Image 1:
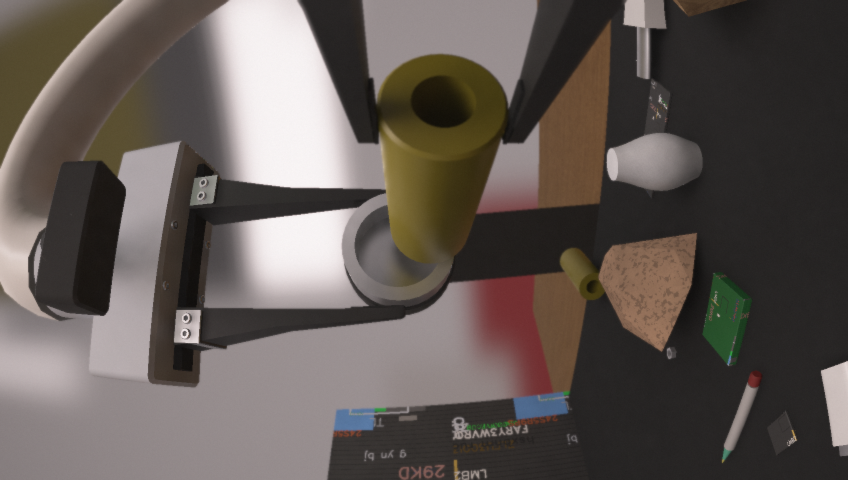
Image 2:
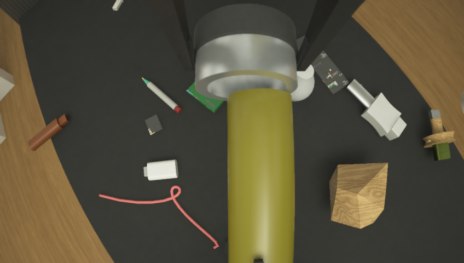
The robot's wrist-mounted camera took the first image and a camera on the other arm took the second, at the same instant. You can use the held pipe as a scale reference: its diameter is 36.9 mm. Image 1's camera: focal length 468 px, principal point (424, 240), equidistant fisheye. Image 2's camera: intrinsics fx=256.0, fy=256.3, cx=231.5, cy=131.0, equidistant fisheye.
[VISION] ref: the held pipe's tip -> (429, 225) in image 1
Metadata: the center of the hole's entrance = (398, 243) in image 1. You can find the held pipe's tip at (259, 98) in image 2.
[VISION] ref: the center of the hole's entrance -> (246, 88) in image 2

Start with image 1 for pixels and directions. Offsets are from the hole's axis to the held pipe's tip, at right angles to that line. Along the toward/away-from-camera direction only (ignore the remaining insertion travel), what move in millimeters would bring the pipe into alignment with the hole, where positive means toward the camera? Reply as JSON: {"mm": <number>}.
{"mm": 9}

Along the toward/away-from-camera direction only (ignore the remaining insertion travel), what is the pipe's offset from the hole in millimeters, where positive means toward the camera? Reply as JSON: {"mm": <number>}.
{"mm": -9}
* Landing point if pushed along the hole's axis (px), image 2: (259, 96)
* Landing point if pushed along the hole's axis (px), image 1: (429, 226)
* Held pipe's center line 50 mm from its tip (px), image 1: (435, 178)
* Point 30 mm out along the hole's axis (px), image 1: (396, 220)
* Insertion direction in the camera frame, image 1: [-0.03, 0.32, 0.95]

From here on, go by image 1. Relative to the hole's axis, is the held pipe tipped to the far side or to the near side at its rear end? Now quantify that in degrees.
0.0°
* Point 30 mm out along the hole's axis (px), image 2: (247, 147)

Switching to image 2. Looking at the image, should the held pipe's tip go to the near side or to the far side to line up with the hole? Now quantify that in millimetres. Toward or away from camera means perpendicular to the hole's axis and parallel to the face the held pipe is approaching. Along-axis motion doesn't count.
Near side, 16 mm
